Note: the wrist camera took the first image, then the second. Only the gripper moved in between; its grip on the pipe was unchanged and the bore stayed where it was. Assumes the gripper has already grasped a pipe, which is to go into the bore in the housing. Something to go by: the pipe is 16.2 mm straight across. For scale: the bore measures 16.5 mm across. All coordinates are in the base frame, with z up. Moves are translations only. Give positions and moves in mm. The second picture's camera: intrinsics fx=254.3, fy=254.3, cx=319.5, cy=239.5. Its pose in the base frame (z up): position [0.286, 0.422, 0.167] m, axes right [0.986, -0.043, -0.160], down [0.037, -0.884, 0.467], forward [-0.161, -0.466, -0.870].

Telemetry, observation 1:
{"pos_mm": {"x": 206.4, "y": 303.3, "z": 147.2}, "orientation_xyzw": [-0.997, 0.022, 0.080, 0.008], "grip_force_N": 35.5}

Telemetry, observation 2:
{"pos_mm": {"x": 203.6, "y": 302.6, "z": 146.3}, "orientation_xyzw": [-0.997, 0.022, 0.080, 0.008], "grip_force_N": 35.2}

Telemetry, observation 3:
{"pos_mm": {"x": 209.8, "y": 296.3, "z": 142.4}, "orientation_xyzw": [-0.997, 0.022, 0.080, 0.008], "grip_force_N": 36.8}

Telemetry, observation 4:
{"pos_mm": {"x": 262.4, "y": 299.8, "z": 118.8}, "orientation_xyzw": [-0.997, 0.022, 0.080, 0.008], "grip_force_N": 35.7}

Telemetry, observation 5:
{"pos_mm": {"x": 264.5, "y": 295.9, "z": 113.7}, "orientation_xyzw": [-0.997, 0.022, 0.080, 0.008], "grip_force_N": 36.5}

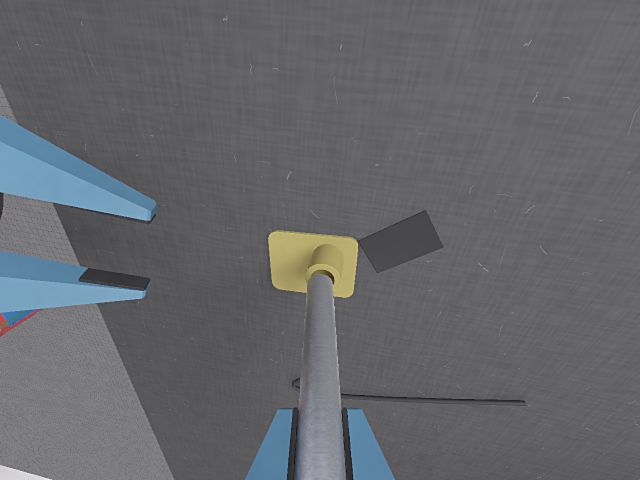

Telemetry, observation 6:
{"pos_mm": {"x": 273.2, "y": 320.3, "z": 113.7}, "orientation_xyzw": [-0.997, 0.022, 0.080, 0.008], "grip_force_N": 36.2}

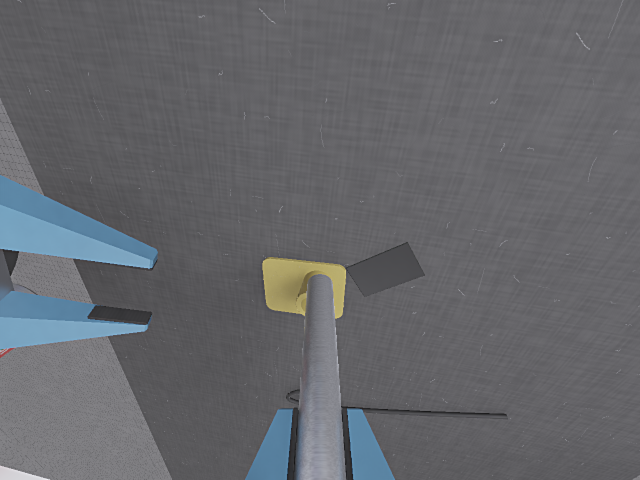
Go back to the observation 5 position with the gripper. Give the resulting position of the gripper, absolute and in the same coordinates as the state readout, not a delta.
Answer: {"x": 264.5, "y": 295.9, "z": 113.7}
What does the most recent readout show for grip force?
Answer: 36.2 N
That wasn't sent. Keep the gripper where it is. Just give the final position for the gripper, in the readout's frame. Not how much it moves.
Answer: {"x": 273.2, "y": 320.3, "z": 113.7}
